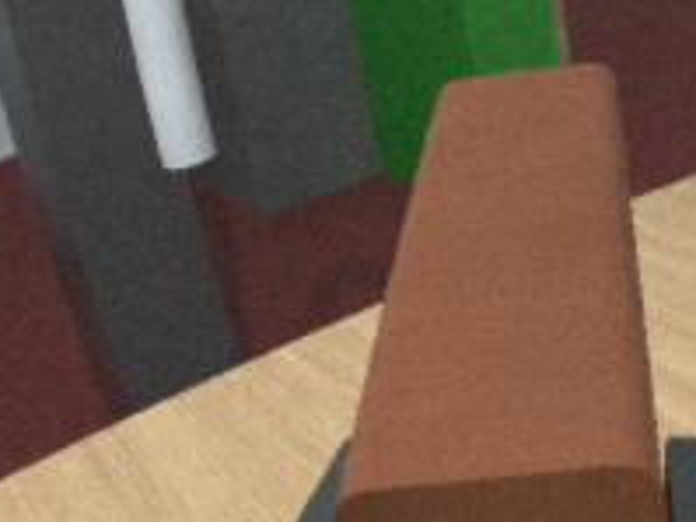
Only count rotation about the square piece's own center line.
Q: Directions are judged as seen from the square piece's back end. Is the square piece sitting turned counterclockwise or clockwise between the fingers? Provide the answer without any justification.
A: counterclockwise
